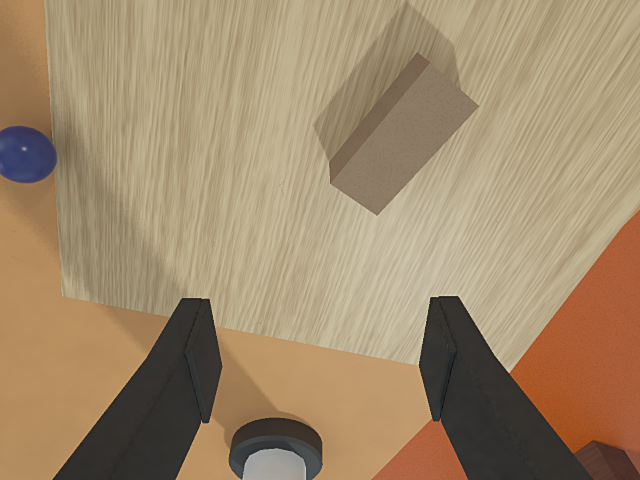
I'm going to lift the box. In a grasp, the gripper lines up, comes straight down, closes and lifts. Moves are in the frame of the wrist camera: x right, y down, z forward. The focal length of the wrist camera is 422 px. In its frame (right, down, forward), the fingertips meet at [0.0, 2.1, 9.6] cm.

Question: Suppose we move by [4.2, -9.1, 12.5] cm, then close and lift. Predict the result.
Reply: A finger hits the box on the way in.
